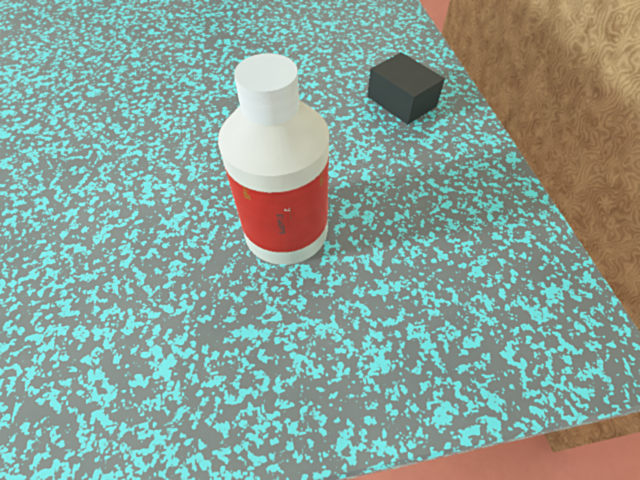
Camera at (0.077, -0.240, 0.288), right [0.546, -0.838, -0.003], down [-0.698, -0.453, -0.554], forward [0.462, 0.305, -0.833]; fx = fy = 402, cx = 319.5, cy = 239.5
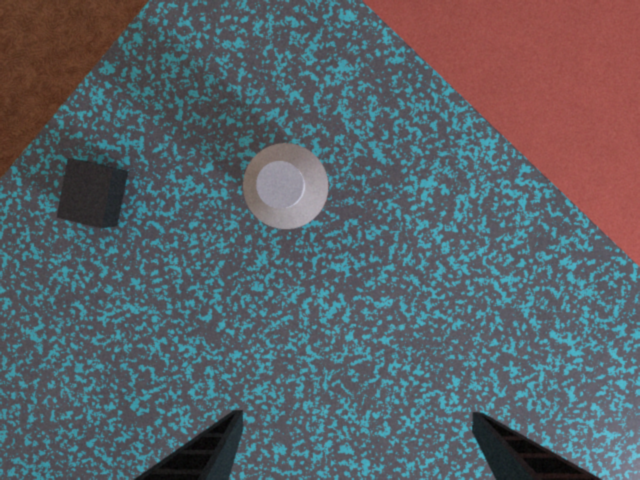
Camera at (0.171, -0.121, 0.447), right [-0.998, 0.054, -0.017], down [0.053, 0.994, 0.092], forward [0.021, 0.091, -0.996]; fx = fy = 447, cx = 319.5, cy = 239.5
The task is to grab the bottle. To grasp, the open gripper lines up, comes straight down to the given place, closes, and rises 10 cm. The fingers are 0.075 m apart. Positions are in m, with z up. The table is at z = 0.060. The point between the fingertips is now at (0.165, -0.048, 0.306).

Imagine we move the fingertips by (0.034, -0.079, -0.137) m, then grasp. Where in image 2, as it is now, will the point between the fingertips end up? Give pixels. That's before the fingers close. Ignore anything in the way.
(282, 190)

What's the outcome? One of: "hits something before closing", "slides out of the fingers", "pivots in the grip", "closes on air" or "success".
success

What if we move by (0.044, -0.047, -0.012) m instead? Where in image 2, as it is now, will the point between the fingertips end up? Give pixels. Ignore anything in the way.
(221, 279)

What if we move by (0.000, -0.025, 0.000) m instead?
(353, 347)
